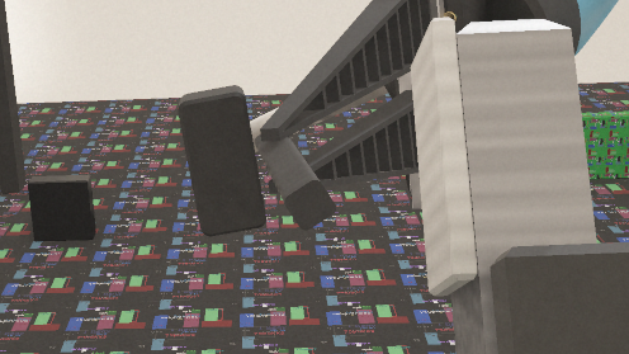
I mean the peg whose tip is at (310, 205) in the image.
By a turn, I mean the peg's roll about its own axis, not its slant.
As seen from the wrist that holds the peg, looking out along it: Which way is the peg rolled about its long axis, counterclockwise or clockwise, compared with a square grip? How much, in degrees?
24° clockwise
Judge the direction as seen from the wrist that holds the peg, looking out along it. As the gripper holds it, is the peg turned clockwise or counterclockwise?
Clockwise
